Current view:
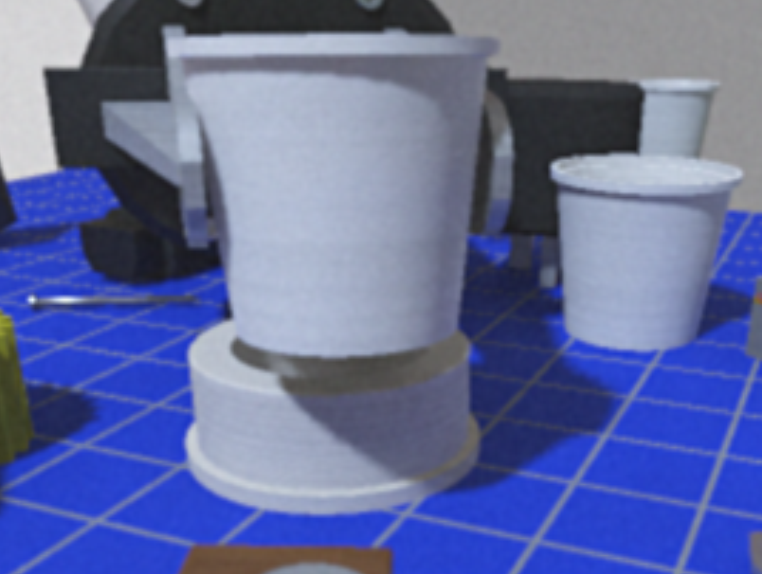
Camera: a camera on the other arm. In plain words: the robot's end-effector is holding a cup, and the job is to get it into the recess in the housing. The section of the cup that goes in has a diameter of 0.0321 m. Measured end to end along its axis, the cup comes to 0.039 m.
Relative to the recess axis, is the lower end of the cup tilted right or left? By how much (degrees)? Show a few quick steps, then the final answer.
Lower end at (348, 326)
30 mm back along its center line: (339, 109)
If it were straight, that would be at (341, 110)
The difference has a component of 1.9 px left
At about 7.46 px/mm, that's 1.9 / 7.46 = 0.3 mm
Its back end leans asin(0.3 / 30) = 1° that way, so its lower end points right
Answer: 1° right

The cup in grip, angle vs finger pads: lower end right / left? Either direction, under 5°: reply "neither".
neither

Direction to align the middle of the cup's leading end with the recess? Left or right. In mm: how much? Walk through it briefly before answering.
Lower end at (348, 326), recess at (331, 342)
Gap along the axis ≈ 10.5 mm
Pushed straight in, it lands at (350, 392)
Its miss has a component of 17.1 px right
Scale that way ≈ 6.18 px/mm
Offset = 17.1 / 6.18 = 2.8 mm
Answer: 2.8 mm left

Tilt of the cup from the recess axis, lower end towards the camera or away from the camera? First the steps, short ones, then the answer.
If it were straight, the cup would be seen about 73° from end-on
It's seen about 76° from end-on
Its back end leans 76 - 73 = 3° away from the camera, so its lower end points towards the camera
Answer: towards

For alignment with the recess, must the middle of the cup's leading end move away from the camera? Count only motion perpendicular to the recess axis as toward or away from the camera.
yes
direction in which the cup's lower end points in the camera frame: [0.01, 0.93, 0.37]
